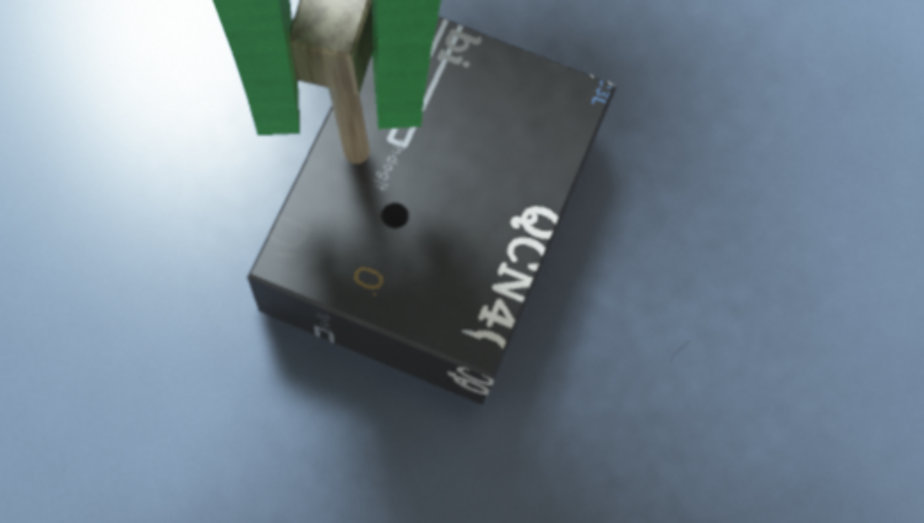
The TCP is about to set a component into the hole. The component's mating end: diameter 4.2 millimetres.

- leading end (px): x=356, y=151
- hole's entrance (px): x=395, y=215
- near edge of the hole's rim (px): x=395, y=228
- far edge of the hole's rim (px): x=395, y=202
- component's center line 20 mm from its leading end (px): x=342, y=85
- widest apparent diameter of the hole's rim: 28 px
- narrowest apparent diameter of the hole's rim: 26 px
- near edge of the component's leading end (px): x=356, y=163
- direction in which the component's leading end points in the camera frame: [0.06, 0.19, 0.98]
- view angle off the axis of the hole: 25°
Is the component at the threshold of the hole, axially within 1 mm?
yes
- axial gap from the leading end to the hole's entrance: 0.3 mm
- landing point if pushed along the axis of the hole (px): x=356, y=152
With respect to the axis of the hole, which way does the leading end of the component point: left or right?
right
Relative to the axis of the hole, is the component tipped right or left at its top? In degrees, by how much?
left, 5°
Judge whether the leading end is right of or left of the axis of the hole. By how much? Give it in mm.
left, 6.1 mm
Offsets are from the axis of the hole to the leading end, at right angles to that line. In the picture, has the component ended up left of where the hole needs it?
Yes
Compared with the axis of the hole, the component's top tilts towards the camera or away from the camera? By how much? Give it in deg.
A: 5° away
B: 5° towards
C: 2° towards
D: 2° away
C
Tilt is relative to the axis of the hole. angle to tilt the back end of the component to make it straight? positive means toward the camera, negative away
-2°
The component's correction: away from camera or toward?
Toward the camera.
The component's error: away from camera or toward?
Away from the camera.
